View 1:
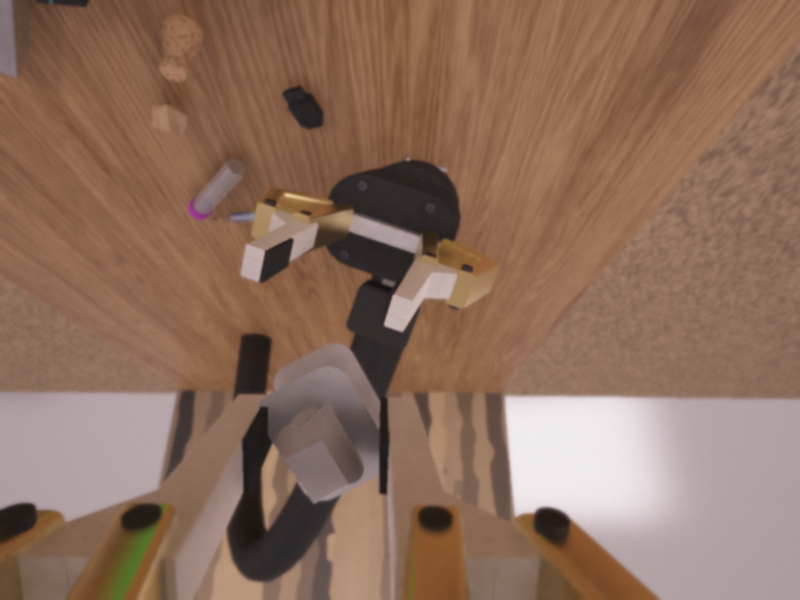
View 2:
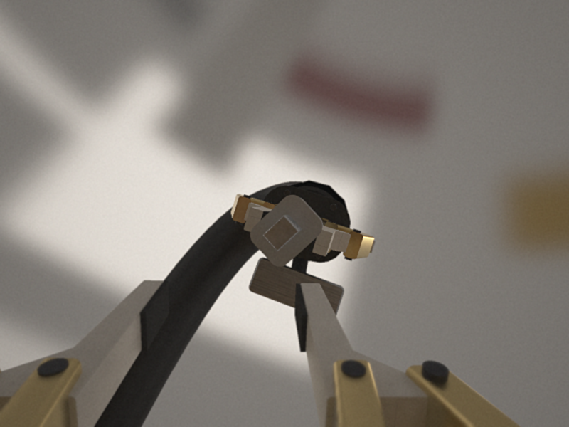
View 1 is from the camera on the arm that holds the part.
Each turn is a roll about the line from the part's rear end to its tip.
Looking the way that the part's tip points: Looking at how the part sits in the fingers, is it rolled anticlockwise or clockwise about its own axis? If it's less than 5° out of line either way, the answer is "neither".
anticlockwise

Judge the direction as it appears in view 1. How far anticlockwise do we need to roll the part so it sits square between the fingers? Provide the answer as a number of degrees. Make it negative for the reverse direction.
-29.7

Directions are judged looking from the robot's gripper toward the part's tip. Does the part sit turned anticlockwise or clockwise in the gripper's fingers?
anticlockwise
